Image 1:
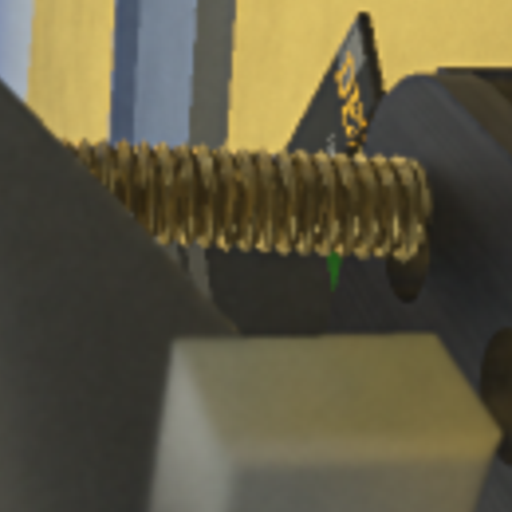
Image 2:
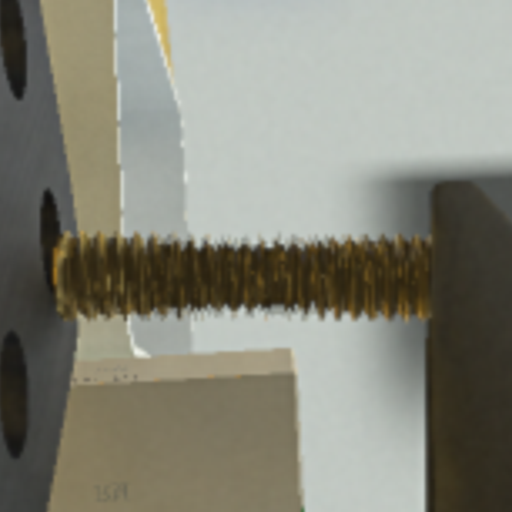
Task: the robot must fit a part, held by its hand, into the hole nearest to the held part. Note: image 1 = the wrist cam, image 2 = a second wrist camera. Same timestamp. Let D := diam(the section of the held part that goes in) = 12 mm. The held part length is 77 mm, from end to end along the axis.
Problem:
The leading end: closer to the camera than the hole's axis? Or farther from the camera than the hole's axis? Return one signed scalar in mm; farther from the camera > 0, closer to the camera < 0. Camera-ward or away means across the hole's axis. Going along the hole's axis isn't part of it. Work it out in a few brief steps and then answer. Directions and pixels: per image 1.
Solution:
Image 1: leading end at (411, 209), hole at (405, 246)
Image 2: leading end at (61, 275), hole at (51, 241)
Let g be the gap along the axis, d the offset away from image 1's camera, and s the offset downward in image 1
s ≈ -4.2 mm
In image 1 it looks -0.6 mm out along the axis: 0.93 g + 0.36 d + 0.01 s = -0.6
In image 2 it looks 4.5 mm across the axis (down is positive): -0.87 d - 0.49 s = 4.5
Solving: g = 0.5 mm, d = -2.8 mm
Answer: -2.8

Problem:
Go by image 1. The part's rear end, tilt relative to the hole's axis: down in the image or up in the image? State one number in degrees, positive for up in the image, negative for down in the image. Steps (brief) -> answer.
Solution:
Leading end at (411, 209)
30 mm back along its center line: (151, 193)
If it were straight, that would be at (148, 206)
The difference has a component of 12.8 px up in the image
At about 8.74 px/mm, that's 12.8 / 8.74 = 1.5 mm
Its rear end leans asin(1.5 / 30) = 3° that way, so its leading end points down in the image
Answer: 3

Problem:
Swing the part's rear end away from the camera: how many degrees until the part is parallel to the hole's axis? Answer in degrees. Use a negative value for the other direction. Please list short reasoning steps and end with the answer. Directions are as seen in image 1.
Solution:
If it were straight, the part would be seen about 69° from end-on
It's seen about 66° from end-on
Its rear end leans 69 - 66 = 3° closer to the camera, so its leading end points farther from the camera
Answer: 3

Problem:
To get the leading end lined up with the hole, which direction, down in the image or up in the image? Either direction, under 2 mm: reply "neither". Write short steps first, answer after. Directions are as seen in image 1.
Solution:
Leading end at (411, 209), hole at (405, 246)
Gap along the axis ≈ 0.5 mm
Pushed straight in, it lands at (415, 209)
Its miss has a component of 36.7 px up in the image
Scale that way ≈ 8.65 px/mm
Offset = 36.7 / 8.65 = 4.2 mm
Answer: Down
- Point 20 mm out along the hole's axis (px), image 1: (233, 243)
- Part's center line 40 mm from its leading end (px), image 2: (371, 277)
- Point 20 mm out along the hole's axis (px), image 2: (212, 233)
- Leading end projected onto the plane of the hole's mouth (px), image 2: (57, 276)
